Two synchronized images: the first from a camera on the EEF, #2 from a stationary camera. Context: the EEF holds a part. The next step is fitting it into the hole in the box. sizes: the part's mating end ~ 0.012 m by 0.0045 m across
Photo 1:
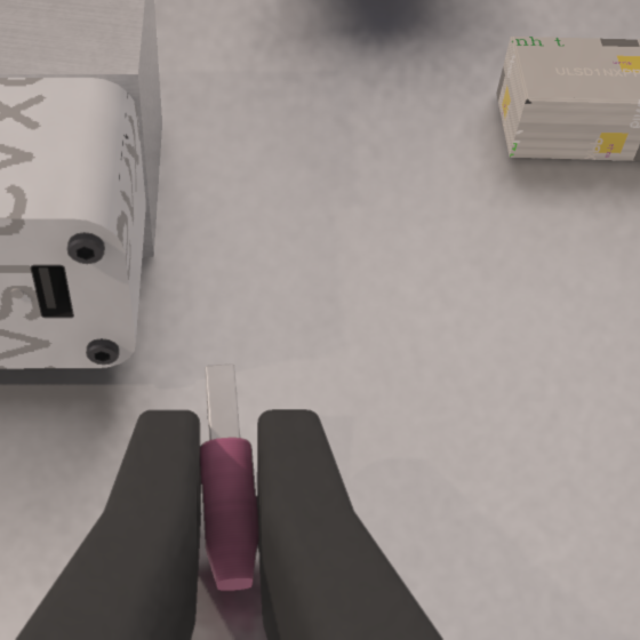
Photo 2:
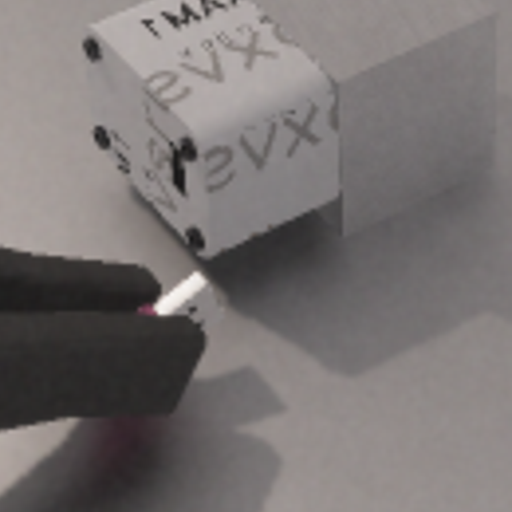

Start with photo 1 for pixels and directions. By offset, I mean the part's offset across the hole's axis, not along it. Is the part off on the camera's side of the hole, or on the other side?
the other side
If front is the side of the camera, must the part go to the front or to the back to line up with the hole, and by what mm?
To the front, 7.7 mm.
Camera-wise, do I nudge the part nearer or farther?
nearer
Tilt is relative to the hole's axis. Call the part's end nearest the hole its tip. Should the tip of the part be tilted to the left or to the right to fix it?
The tip should be tilted to the right.
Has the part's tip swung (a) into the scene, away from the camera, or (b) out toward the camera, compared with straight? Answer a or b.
b
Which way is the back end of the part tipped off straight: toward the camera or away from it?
The back end is tipped away from the camera.
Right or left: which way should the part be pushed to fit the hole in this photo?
It should be pushed to the left.
